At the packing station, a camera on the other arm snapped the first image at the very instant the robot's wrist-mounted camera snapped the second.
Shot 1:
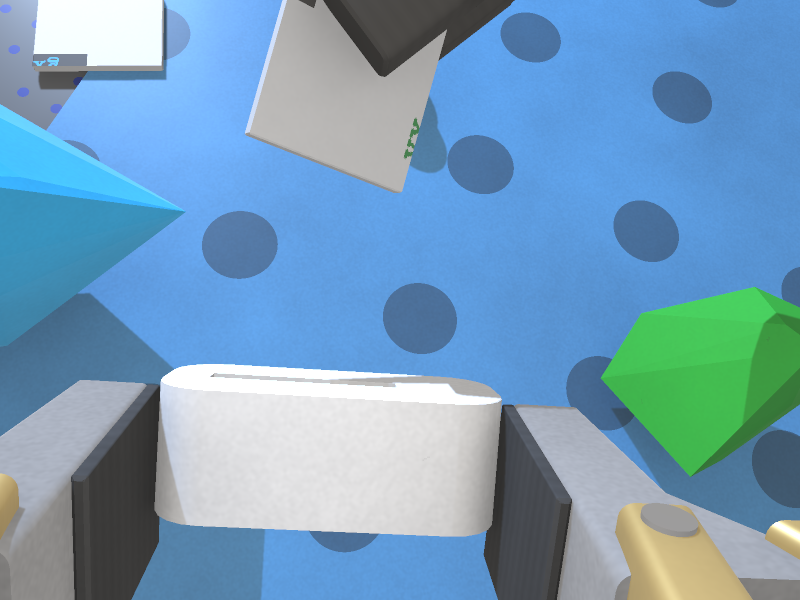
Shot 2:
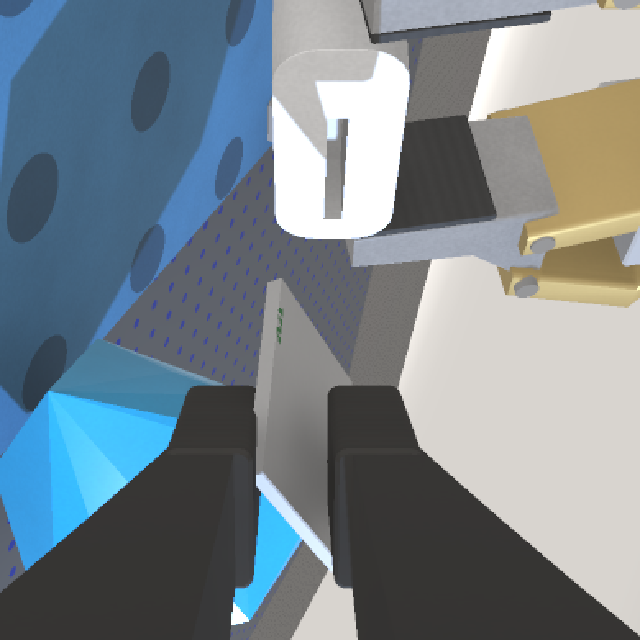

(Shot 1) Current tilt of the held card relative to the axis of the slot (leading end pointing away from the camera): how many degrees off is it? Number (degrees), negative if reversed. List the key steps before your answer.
If it were straight, the held card would be seen about 98° from end-on
It's seen about 101° from end-on
Its back end leans 101 - 98 = 3° farther from the camera, so its leading end points closer to the camera
=> -3
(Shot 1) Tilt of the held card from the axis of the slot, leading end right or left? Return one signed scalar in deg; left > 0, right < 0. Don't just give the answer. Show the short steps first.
Leading end at (327, 165)
10 mm back along its center line: (346, 97)
If it were straight, that would be at (331, 92)
The difference has a component of 15.0 px right
At about 7.23 px/mm, that's 15.0 / 7.23 = 2.1 mm
Its back end leans asin(2.1 / 10) = 12° that way, so its leading end points left
=> 12
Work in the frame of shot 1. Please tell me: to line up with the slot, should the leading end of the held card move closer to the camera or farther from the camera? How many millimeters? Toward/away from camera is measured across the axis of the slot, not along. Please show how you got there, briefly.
Shot 1: leading end at (327, 165), slot at (304, 380)
Shot 2: leading end at (312, 333), slot at (335, 172)
Let g be the gap along the axis, d the offset away from shot 1's camera, and s the offset to the right in shot 1
s ≈ 1.2 mm
In shot 1 it looks 29.8 mm out along the axis: 0.98 g + 0.18 d = 29.8
In shot 2 it looks -3.8 mm across the axis (right is positive): -1.0 d + 0.01 s = -3.8
Solving: g = 29.7 mm, d = 3.8 mm
=> closer, 3.8 mm
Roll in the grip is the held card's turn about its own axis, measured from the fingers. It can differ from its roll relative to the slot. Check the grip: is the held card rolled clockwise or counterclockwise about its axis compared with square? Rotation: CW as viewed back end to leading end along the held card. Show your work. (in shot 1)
Across its leading end, its midline runs from (246, 134) to (397, 193)
Square in the fingers, that would run from (243, 141) to (409, 189)
So it's rolled about 26° counterclockwise
=> counterclockwise
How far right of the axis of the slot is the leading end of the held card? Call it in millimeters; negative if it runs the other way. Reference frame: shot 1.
1.2
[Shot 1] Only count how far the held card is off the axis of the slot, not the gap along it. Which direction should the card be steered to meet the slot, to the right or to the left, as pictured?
It should be steered to the left.
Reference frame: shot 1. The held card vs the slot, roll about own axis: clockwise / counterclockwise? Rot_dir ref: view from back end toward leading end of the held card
counterclockwise
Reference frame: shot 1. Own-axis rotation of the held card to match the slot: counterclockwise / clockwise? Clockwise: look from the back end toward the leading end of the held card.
clockwise
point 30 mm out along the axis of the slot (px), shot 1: (318, 157)
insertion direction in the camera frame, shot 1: [-0.07, 1.00, 0.06]
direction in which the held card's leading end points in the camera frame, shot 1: [-0.27, 0.96, -0.02]
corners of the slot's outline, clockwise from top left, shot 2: (327, 118), (348, 118), (342, 219), (323, 219)
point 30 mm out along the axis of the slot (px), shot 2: (338, 340)
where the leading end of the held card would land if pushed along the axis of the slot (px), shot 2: (310, 167)
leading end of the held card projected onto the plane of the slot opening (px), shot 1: (313, 375)
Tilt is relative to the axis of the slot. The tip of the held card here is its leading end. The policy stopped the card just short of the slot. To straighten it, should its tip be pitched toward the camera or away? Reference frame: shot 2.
Its tip should be pitched toward the camera.
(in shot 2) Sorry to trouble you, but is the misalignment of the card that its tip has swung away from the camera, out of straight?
Yes
